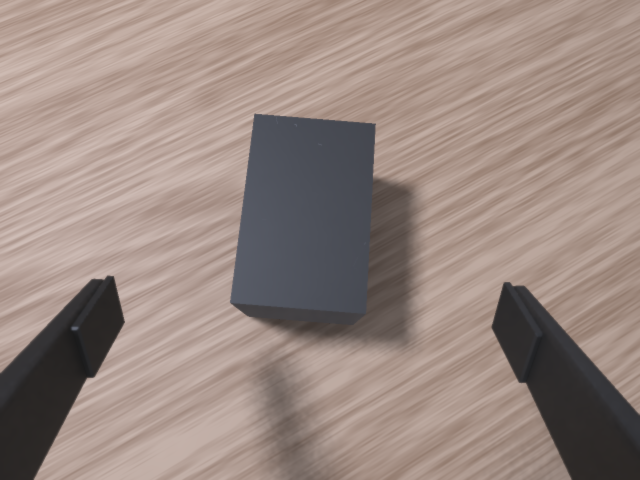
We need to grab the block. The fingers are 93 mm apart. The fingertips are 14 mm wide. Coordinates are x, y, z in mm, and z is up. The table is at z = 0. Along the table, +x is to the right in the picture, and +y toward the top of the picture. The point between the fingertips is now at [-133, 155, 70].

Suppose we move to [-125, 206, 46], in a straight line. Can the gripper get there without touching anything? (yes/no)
yes

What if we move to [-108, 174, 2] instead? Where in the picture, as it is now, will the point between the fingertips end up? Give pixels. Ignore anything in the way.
[370, 278]

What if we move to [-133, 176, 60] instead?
[310, 233]
